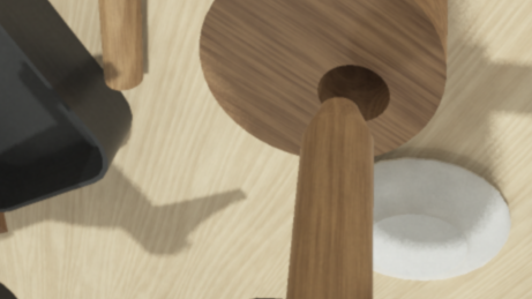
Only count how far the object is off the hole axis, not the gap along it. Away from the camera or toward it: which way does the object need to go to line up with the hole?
away
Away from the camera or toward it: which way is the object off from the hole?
toward
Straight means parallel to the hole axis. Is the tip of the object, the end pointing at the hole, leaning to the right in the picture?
No
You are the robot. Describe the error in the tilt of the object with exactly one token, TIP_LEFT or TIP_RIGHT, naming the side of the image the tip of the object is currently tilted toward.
TIP_LEFT
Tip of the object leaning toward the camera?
Yes
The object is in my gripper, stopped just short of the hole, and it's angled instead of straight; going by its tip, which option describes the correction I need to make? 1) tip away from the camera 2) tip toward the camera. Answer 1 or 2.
1
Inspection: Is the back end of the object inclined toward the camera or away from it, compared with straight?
The back end is inclined 4° away from the camera.
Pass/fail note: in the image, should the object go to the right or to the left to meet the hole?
To the right
